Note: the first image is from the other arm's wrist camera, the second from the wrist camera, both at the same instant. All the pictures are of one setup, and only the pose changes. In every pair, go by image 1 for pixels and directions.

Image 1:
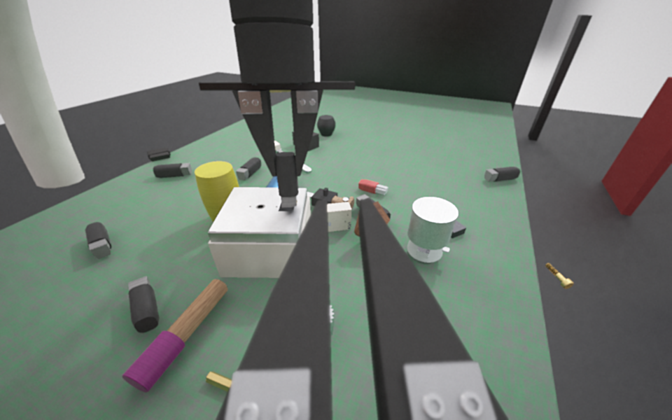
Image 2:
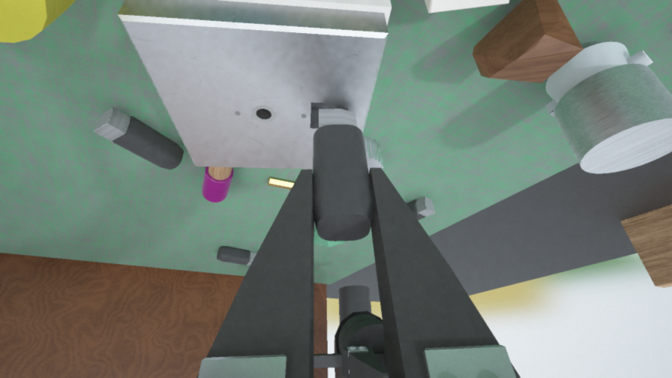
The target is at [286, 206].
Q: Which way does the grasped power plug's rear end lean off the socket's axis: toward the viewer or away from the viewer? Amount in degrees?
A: 9° away

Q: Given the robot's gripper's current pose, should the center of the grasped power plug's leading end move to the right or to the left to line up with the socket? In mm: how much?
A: 3.2 mm left
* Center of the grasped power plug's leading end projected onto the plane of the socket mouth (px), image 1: [290, 207]

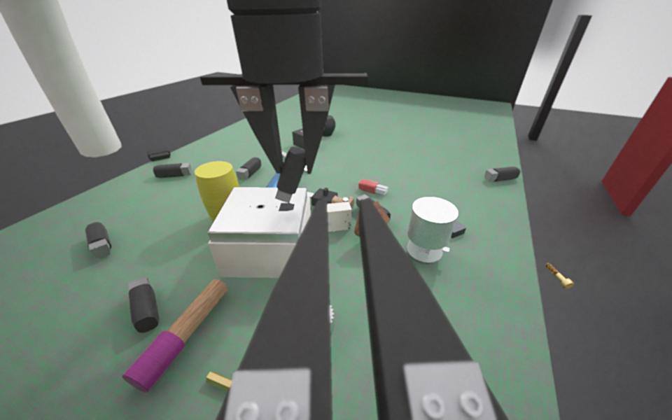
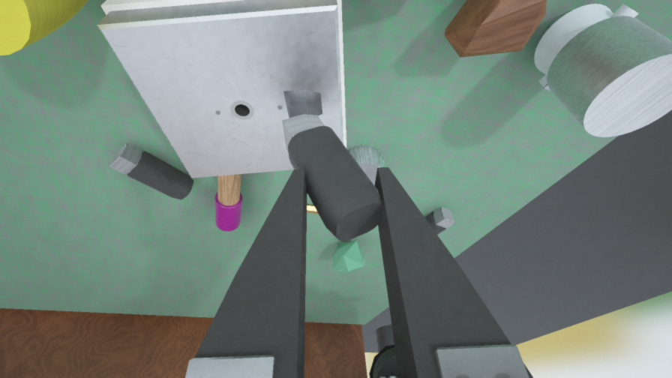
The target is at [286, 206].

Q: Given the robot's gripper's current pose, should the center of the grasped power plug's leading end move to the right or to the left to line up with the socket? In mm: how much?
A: 2.1 mm right
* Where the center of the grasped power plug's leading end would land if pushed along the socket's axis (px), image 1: [284, 208]

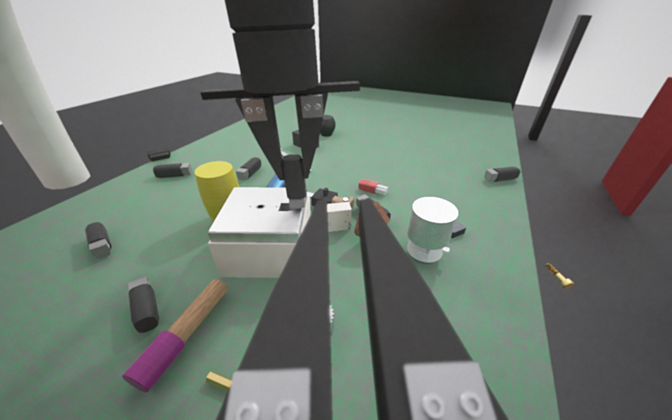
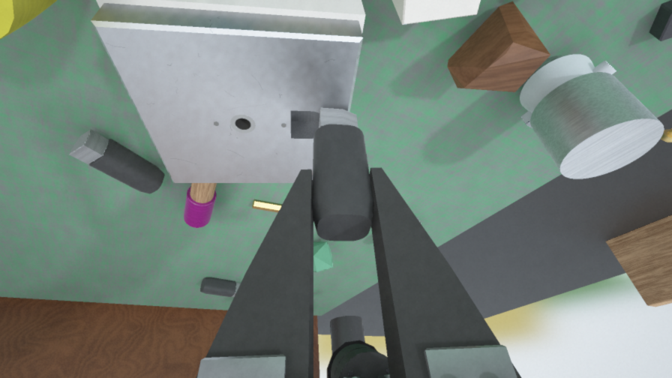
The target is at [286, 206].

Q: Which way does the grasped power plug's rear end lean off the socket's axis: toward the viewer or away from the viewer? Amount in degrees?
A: 4° away

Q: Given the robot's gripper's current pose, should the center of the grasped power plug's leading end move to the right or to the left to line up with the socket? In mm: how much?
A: 11.6 mm left
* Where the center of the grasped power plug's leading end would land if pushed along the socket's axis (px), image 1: [298, 205]

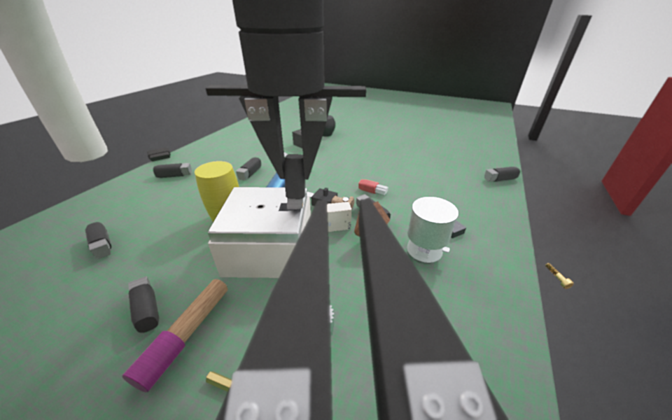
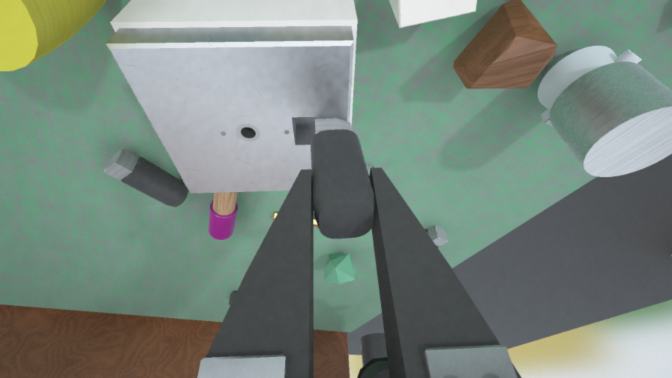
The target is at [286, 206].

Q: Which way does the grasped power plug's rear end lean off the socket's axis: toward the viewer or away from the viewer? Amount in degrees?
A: 9° away

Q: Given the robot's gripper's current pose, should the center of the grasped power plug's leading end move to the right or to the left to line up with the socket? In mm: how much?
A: 8.8 mm left
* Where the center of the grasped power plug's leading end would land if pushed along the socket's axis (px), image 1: [295, 207]

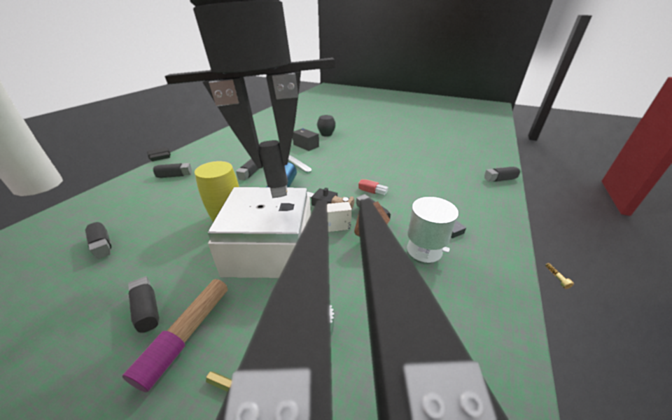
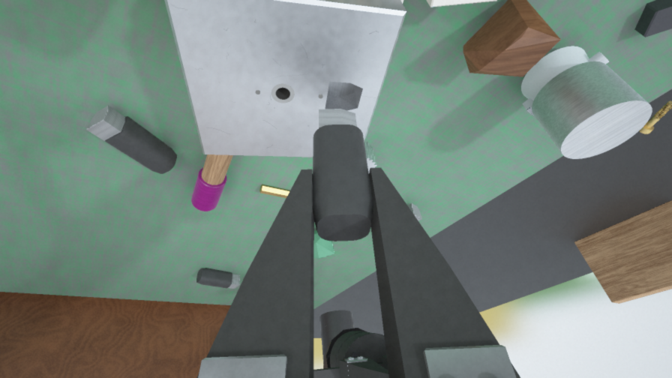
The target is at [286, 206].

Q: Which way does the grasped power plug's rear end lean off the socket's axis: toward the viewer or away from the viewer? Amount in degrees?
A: 3° away

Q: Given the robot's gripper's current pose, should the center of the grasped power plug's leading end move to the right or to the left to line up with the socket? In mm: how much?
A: 4.9 mm right
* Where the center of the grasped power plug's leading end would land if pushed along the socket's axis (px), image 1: [281, 207]

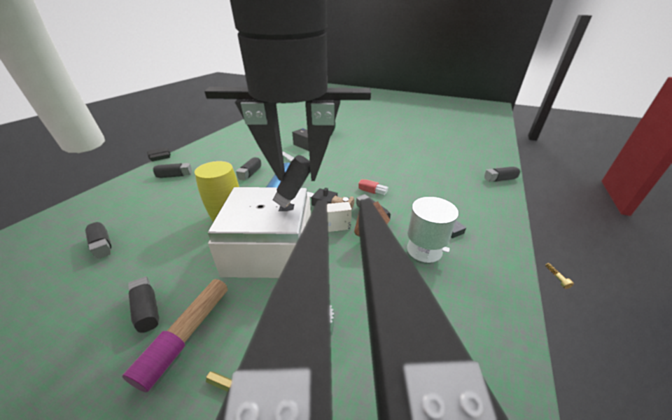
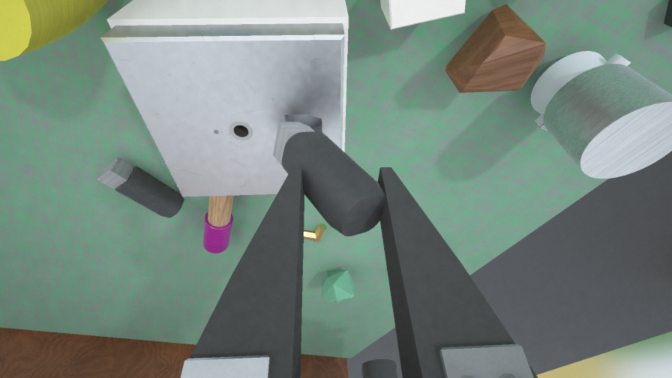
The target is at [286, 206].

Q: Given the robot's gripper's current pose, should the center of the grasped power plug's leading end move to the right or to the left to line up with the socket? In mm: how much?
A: 4.8 mm right
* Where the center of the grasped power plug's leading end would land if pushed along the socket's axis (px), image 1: [281, 206]
